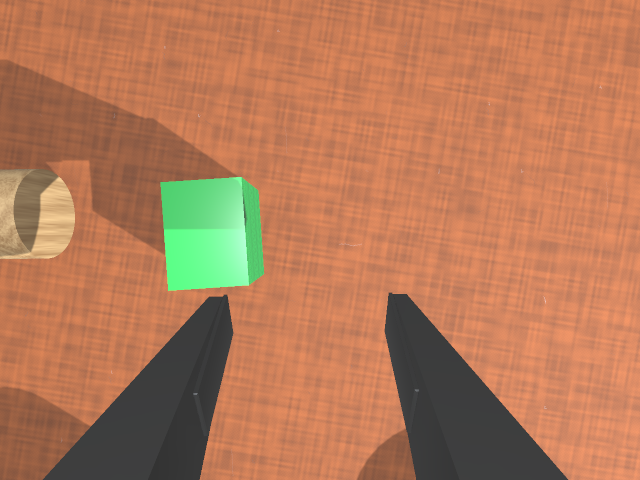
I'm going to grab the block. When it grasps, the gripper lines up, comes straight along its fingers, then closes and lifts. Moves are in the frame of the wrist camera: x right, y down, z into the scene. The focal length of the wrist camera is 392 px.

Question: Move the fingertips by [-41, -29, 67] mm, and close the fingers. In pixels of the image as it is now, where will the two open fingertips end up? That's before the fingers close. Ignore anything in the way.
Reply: [175, 223] and [273, 222]

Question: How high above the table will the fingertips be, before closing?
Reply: 22 mm

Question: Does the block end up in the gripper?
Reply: Yes
